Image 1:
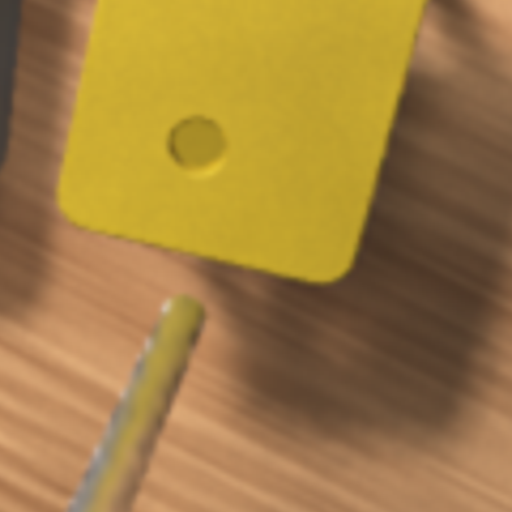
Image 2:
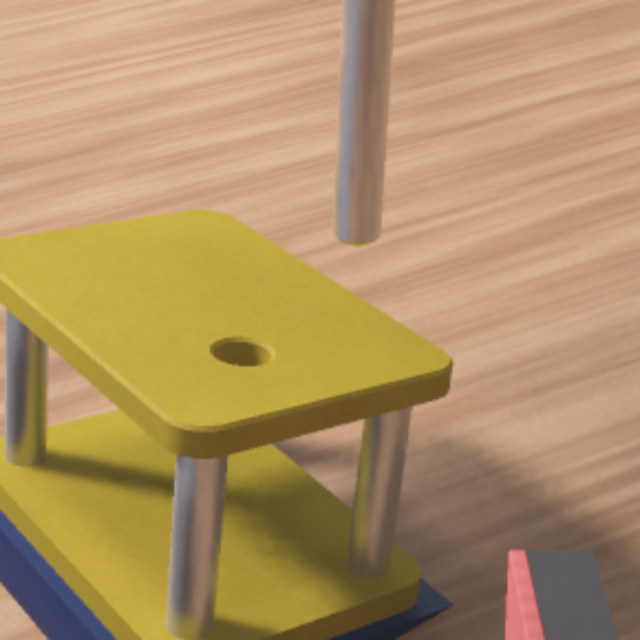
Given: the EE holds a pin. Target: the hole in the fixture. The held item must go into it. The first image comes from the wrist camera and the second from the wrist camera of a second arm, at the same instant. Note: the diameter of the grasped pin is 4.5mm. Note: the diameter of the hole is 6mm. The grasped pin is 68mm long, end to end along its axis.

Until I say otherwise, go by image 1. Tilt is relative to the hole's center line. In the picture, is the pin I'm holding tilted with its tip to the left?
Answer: No

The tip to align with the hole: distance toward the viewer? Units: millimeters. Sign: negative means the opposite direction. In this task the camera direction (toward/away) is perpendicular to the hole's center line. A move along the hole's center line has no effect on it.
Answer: +12.7

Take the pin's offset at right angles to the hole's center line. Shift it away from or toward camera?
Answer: Toward

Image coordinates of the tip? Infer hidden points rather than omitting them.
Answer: (184, 314)

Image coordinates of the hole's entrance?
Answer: (197, 147)

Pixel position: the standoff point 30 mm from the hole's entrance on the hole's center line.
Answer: (175, 231)

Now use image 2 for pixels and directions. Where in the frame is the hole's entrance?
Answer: (242, 351)

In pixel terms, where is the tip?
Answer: (356, 237)

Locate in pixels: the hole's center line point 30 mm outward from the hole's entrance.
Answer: (266, 63)

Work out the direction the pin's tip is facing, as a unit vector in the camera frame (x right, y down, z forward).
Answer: [-0.05, 0.87, 0.48]

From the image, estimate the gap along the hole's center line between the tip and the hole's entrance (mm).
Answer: 16.9 mm

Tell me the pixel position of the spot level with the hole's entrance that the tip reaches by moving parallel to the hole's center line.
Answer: (337, 399)

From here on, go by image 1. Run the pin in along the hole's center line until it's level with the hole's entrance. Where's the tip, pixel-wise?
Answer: (196, 260)
